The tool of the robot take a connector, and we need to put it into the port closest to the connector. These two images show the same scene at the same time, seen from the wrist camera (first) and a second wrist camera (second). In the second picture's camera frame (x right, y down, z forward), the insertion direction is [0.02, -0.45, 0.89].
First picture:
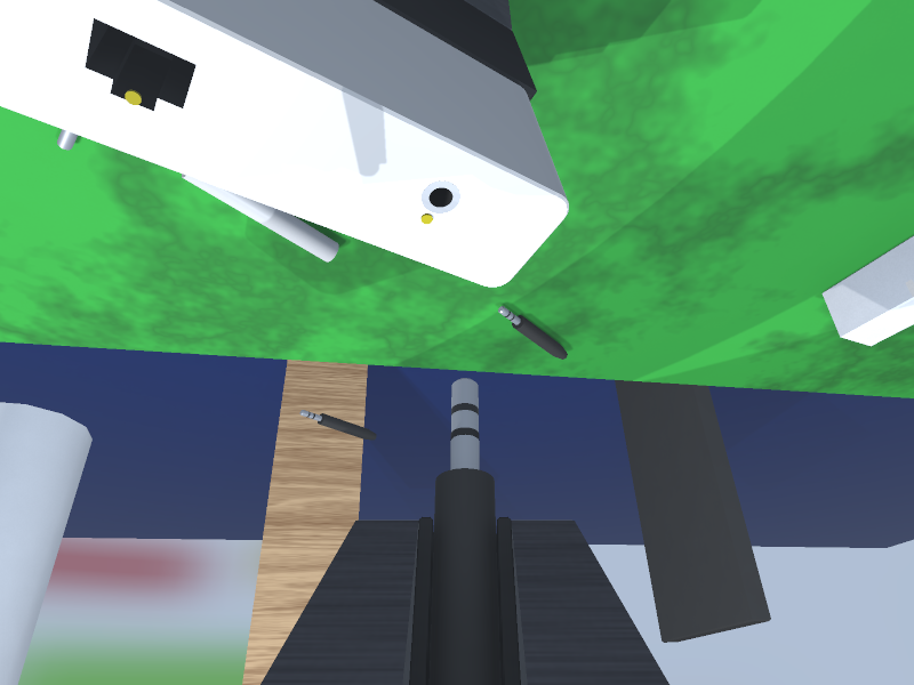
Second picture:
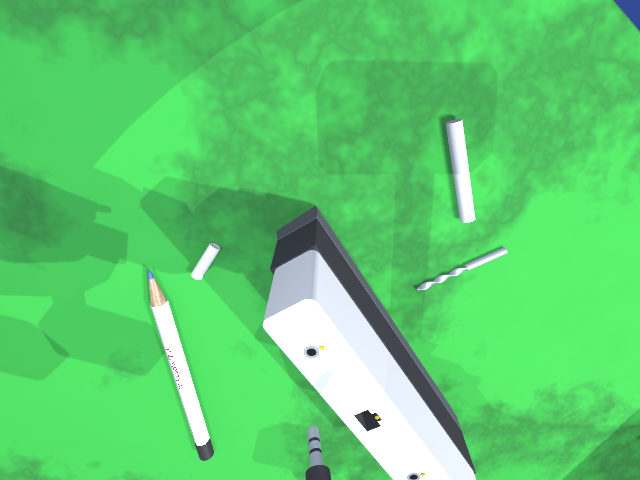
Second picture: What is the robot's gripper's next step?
Swing the connector's tail end 7.6° left, pivoting on its leading end. Move the connector 1.7 mm left and 2.4 mm to the far side. Then guide it straight in.

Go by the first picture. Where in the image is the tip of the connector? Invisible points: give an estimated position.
(465, 383)

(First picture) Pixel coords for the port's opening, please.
(440, 197)

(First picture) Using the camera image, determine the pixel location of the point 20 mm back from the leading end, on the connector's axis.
(465, 531)

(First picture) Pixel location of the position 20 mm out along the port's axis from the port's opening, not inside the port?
(454, 280)

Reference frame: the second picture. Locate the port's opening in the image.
(311, 352)

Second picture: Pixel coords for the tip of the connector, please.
(312, 428)

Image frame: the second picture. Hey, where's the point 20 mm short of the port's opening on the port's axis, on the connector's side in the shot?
(309, 392)

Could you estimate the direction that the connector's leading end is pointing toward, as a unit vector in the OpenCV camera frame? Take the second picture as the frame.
[-0.11, -0.46, 0.88]

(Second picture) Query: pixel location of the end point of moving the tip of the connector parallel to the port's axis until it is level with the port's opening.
(315, 347)

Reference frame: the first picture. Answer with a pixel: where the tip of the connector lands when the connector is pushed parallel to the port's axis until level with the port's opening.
(437, 211)
